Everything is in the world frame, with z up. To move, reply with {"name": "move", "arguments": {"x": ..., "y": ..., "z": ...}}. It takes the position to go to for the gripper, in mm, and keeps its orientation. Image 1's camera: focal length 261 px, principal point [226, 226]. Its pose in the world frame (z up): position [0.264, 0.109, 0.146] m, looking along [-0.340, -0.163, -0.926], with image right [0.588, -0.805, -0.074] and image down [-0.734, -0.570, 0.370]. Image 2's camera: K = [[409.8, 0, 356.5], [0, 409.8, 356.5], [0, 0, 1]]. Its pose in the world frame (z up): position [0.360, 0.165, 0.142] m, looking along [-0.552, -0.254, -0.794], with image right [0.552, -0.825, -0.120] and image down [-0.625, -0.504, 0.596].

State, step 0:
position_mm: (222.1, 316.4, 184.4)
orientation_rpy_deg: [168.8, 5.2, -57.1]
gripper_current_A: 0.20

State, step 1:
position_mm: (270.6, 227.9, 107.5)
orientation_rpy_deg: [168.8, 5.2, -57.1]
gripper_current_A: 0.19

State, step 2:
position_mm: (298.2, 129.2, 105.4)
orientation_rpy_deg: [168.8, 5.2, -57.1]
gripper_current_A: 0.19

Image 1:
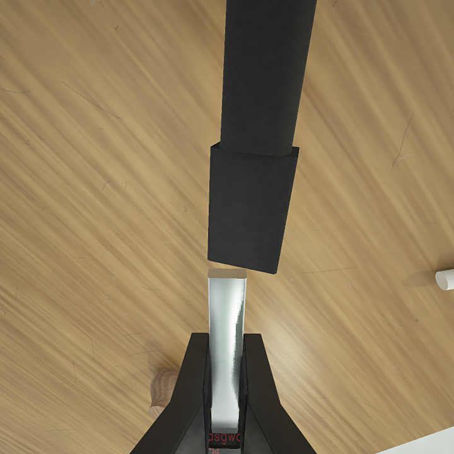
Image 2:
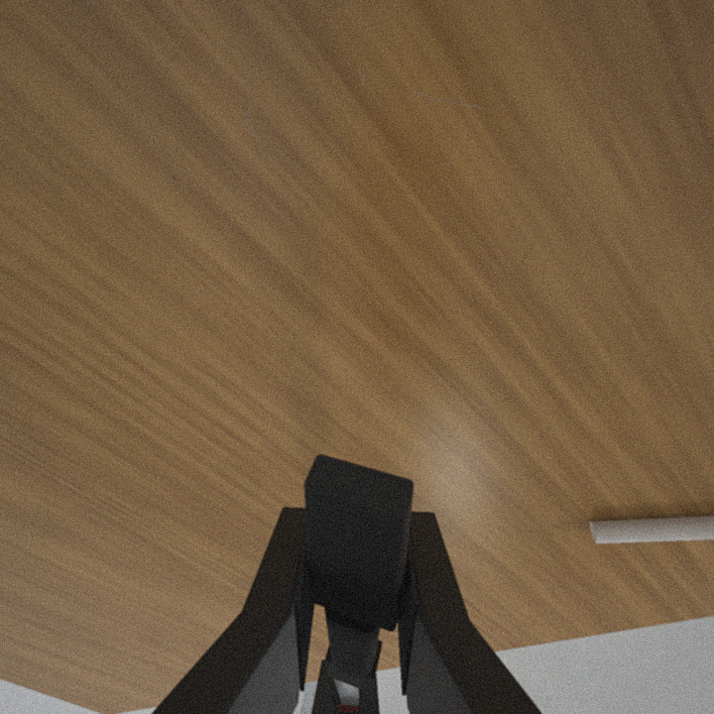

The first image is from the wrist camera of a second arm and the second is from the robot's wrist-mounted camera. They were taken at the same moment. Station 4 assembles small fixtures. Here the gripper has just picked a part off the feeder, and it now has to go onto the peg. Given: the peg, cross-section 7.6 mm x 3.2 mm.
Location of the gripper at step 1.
(270.6, 227.9, 107.5)
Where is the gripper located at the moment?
(298.2, 129.2, 105.4)
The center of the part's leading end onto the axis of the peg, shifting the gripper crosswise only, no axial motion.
{"name": "move", "arguments": {"x": 296.4, "y": 132.0, "z": 103.7}}
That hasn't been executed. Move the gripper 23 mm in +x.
{"name": "move", "arguments": {"x": 321.2, "y": 129.2, "z": 105.4}}
